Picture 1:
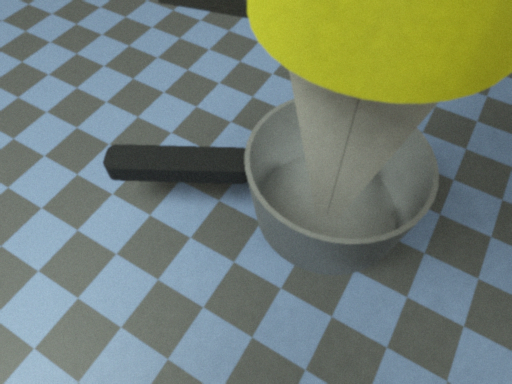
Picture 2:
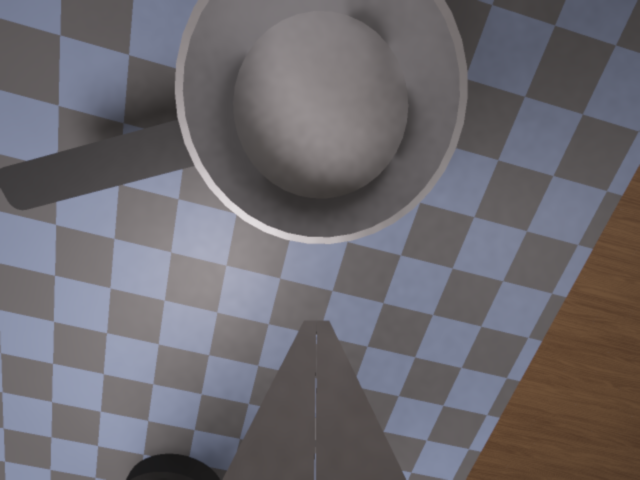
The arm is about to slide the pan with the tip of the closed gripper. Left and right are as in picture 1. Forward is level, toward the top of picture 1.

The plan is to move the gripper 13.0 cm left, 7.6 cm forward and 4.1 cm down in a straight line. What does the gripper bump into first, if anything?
Nothing
